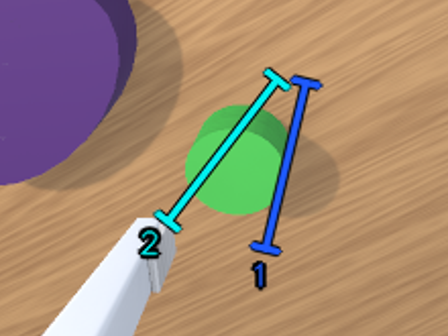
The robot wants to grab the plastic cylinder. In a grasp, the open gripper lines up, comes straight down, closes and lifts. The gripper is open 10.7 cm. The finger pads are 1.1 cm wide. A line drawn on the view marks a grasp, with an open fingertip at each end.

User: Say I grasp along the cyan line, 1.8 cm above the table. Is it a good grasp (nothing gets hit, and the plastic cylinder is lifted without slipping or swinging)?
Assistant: Yes.
